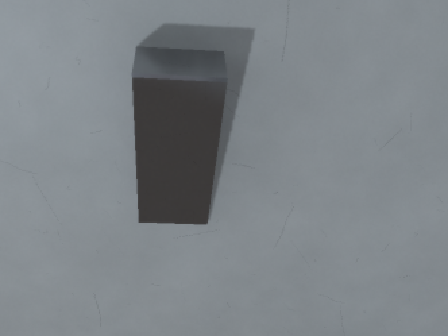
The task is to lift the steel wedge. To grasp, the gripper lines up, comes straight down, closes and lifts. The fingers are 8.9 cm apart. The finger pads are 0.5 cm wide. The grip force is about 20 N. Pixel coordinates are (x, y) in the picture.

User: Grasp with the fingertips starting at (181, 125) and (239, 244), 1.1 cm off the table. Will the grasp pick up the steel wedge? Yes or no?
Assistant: No
